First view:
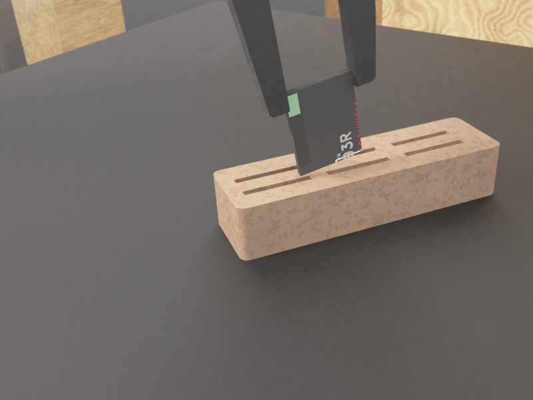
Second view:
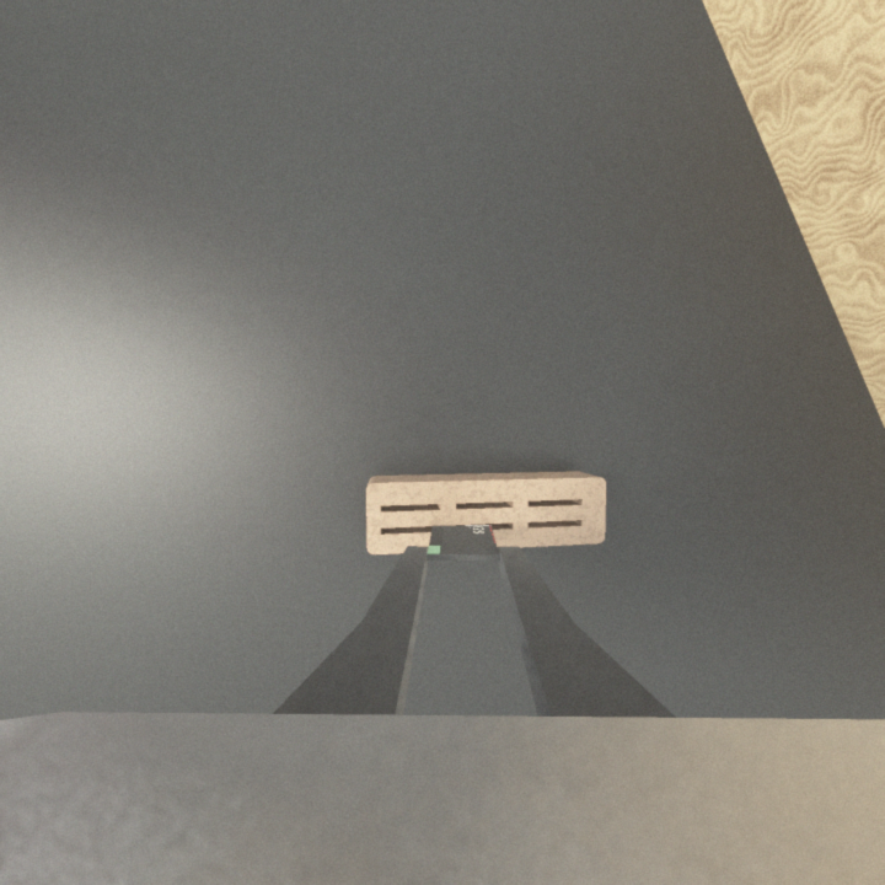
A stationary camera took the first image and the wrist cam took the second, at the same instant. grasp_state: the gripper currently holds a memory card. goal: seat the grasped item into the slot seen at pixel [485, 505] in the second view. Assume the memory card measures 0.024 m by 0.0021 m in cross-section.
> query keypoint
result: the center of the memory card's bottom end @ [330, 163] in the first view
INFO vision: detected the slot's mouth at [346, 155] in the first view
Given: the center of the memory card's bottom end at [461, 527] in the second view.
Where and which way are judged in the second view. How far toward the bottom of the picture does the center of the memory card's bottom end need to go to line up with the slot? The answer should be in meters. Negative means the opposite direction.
-0.0082

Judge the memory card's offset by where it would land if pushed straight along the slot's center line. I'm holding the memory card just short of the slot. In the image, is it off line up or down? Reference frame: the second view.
down

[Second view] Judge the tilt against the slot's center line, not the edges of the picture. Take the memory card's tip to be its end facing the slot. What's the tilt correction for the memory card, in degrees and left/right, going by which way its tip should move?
9° left

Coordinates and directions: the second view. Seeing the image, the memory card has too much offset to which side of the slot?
The left

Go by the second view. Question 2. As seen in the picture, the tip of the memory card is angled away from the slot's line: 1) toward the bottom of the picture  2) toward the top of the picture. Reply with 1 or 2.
2
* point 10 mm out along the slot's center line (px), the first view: [346, 130]
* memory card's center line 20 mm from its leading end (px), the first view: [322, 113]
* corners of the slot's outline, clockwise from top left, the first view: [314, 161], [374, 147], [378, 149], [317, 164]
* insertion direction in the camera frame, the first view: [0.06, 0.86, 0.51]
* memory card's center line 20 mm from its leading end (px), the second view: [462, 545]
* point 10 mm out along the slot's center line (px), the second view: [490, 510]
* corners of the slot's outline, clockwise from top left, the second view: [456, 503], [513, 501], [513, 507], [456, 509]
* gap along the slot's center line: 0.0032 m
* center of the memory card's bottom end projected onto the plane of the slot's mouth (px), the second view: [460, 525]
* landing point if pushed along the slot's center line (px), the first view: [330, 171]
